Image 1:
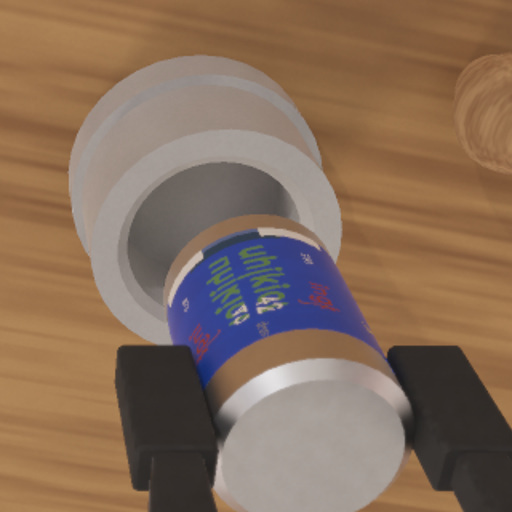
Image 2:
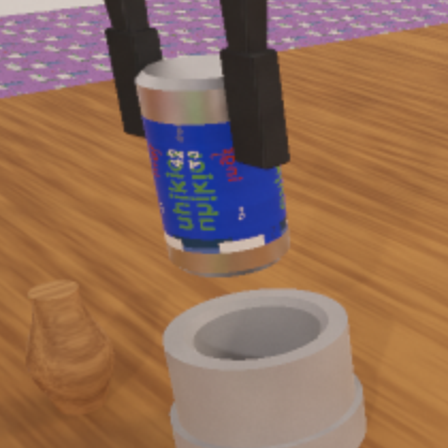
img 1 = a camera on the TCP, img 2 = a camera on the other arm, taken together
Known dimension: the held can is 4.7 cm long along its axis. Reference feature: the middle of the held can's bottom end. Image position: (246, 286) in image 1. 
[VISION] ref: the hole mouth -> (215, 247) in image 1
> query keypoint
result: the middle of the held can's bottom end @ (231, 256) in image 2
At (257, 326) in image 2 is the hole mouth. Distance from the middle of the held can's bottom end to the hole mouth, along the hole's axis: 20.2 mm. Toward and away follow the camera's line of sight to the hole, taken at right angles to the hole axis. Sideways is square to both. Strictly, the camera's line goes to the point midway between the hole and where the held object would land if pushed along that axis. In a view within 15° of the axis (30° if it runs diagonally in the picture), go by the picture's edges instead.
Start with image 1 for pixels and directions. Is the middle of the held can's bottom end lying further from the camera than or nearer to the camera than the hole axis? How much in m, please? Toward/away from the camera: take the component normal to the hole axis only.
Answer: 0.002 m nearer
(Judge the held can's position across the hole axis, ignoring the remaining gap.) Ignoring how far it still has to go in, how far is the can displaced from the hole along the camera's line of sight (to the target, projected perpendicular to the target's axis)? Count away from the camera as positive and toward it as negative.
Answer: -2 mm
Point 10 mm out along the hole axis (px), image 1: (225, 273)
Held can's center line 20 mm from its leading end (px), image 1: (271, 349)
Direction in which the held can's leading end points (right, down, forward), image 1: [-0.01, -0.54, 0.84]
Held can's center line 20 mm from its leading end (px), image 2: (219, 179)
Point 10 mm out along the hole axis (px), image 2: (251, 291)
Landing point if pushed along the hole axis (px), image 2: (243, 329)
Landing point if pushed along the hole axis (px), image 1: (225, 231)
